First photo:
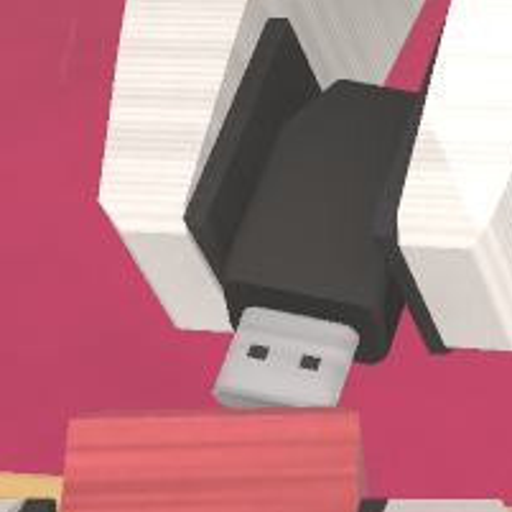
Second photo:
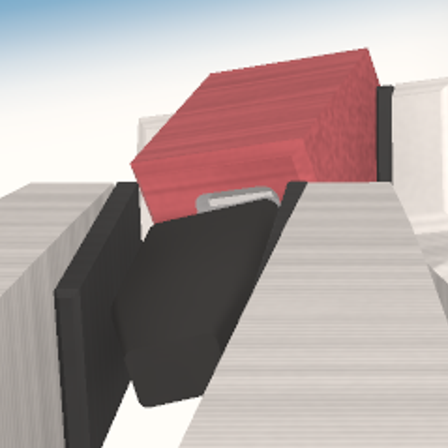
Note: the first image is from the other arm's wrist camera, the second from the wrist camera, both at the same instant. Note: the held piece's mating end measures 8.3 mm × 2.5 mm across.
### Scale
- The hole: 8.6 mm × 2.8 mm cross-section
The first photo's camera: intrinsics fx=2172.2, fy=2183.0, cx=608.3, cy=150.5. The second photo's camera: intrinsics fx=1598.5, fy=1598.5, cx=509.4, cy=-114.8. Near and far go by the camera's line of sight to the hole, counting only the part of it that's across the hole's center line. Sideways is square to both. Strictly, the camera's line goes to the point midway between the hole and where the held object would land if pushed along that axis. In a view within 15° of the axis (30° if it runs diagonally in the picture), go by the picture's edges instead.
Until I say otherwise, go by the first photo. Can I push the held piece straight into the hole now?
Not yet. Swing the held piece's tail end 16 degrees left and 2 degrees toward the camera, pivoting on its tip. Move the held piece 1.7 mm left. Then slide it straight in.
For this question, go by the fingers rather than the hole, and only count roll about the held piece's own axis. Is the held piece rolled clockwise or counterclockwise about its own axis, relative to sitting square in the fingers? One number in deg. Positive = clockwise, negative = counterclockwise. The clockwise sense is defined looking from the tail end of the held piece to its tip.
-14
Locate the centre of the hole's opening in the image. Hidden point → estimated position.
(242, 449)
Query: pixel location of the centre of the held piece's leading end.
(270, 408)
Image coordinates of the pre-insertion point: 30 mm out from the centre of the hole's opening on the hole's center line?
(259, 77)
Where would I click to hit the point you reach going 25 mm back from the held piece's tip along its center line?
(376, 123)
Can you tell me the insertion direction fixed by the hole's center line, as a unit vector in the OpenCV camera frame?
[0.05, 0.83, -0.55]
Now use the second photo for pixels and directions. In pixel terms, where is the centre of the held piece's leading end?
(237, 214)
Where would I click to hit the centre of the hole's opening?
(237, 203)
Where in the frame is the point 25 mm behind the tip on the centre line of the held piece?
(182, 358)
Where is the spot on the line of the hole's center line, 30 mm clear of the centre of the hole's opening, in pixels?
(78, 416)
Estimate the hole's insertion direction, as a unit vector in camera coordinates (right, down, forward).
[0.24, -0.35, 0.90]
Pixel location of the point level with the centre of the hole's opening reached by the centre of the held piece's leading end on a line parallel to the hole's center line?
(251, 195)
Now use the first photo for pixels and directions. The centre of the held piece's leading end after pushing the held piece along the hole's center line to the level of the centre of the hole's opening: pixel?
(269, 452)
